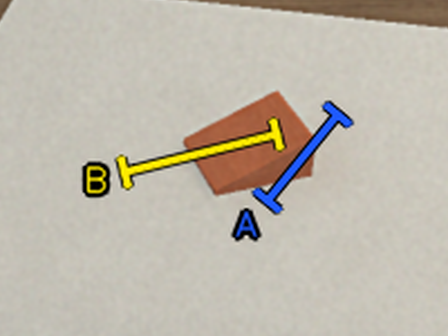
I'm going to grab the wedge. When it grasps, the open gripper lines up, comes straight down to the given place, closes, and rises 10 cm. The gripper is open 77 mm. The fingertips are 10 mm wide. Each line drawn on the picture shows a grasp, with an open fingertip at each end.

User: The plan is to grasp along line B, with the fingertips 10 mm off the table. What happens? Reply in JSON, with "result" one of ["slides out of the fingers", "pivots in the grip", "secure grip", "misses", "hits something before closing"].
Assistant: {"result": "hits something before closing"}
